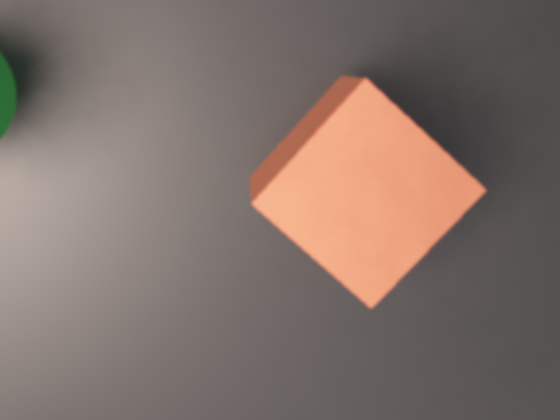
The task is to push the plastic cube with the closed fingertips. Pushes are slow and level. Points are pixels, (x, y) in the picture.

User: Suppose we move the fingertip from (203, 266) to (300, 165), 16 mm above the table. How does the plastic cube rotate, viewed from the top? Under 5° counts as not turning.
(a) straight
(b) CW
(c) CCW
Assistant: b
